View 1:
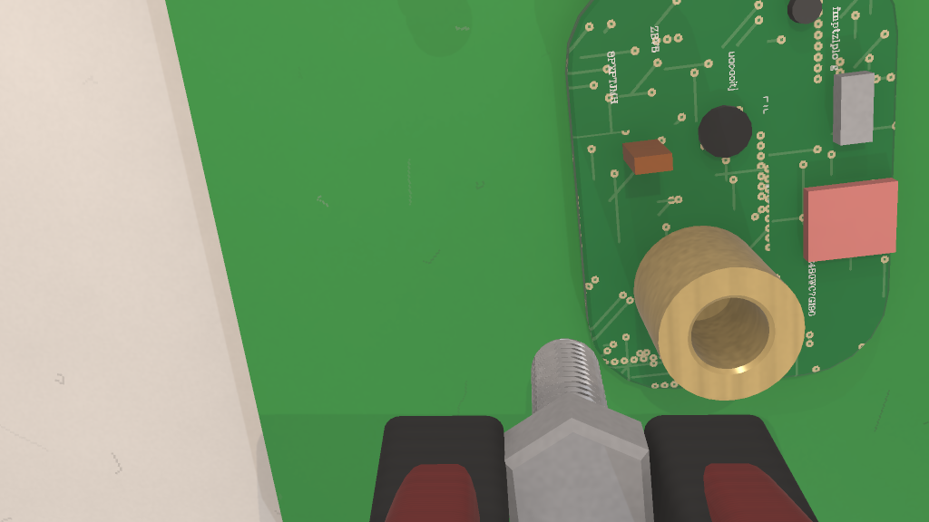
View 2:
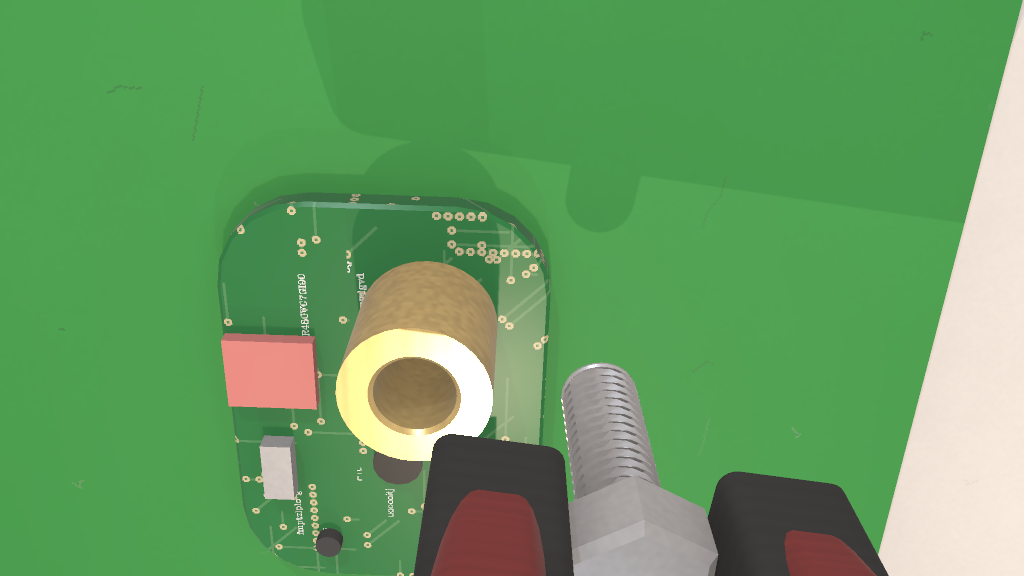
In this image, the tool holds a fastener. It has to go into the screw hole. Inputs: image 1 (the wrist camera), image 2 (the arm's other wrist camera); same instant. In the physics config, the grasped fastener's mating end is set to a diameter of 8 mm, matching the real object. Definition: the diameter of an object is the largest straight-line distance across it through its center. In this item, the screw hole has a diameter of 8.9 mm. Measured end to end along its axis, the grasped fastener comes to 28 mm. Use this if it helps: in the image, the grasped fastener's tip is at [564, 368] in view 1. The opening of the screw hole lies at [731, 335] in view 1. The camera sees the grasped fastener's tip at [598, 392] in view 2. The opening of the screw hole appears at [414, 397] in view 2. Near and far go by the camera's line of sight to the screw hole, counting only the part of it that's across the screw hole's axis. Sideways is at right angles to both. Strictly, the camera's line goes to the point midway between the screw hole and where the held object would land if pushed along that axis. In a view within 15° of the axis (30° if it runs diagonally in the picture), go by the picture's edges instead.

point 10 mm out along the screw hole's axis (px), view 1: [758, 374]
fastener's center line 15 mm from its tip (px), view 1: [571, 428]
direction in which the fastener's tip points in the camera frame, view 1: [0.07, -0.29, 0.96]
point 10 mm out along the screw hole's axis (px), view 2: [403, 453]
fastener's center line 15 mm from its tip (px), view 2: [616, 488]
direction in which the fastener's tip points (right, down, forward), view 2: [-0.03, -0.49, 0.87]
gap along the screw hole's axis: 0.4 mm
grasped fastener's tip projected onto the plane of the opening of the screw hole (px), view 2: [598, 390]
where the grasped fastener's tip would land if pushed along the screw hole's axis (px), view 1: [564, 367]
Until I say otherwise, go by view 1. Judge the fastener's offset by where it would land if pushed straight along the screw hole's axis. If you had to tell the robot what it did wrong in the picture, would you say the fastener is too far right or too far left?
I'd say it's too far left.
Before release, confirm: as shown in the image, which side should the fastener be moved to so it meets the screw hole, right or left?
Right
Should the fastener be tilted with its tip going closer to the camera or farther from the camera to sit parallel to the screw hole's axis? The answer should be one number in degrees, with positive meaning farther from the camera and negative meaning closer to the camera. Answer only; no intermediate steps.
-4
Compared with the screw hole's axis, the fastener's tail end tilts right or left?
left
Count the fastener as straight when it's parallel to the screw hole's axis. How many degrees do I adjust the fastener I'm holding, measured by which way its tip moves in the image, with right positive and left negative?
-2°
